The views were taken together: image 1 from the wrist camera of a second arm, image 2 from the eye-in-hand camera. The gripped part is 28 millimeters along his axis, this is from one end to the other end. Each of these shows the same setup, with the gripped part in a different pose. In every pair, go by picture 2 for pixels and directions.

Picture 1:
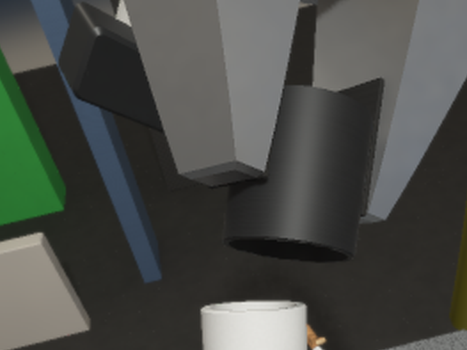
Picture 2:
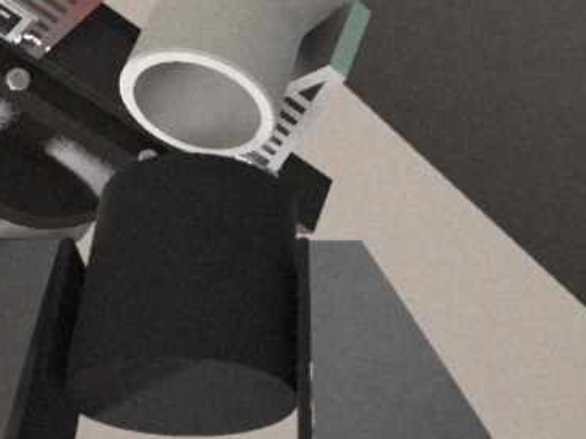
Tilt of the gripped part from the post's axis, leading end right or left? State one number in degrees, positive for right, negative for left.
-11
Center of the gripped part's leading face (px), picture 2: (199, 209)
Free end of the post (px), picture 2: (197, 108)
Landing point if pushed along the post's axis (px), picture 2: (220, 146)

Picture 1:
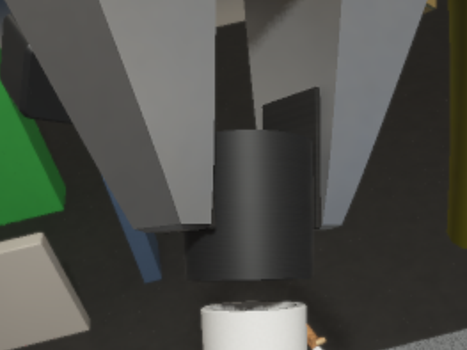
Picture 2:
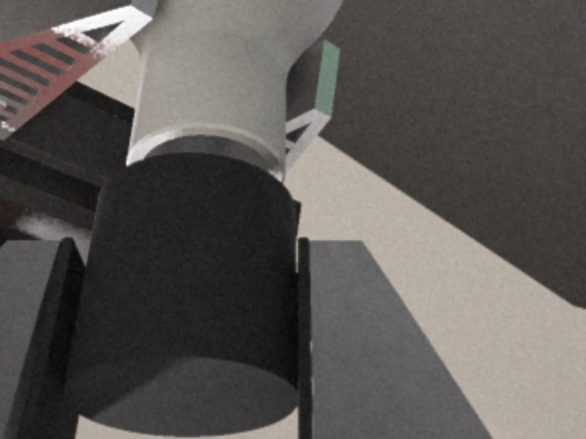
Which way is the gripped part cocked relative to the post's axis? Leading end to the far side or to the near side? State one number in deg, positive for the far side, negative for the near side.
0
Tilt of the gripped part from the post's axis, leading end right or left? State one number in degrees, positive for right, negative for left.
-1
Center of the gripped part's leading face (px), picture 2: (197, 209)
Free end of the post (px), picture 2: (206, 174)
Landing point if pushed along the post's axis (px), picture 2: (200, 174)
